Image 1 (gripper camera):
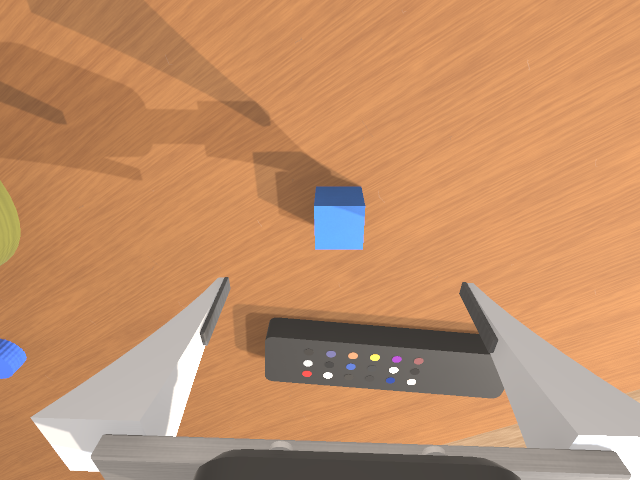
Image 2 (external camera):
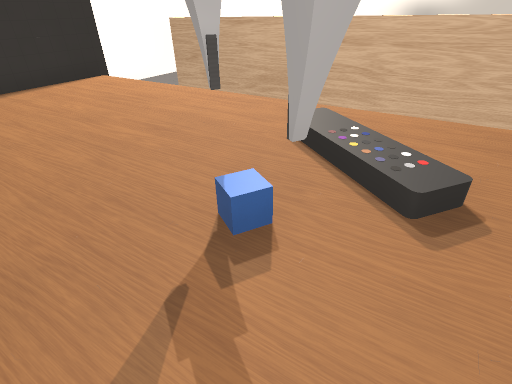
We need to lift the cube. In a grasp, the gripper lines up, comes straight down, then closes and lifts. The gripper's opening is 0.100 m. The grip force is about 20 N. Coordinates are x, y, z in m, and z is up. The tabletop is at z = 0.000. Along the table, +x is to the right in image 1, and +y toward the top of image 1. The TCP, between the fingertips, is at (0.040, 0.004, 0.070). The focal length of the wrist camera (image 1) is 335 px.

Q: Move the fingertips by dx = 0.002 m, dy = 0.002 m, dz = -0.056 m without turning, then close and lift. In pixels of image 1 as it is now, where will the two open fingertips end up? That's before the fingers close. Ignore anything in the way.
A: (258, 218) and (433, 221)

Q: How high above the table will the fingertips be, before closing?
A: 0.014 m

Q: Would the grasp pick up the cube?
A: Yes.

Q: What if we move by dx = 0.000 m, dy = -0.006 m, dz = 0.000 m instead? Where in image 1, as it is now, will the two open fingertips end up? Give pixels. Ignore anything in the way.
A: (231, 293) and (457, 298)

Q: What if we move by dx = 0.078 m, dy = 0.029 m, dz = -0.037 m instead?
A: (402, 190) and (613, 193)

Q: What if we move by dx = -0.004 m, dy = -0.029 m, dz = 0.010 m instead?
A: (225, 344) and (445, 350)
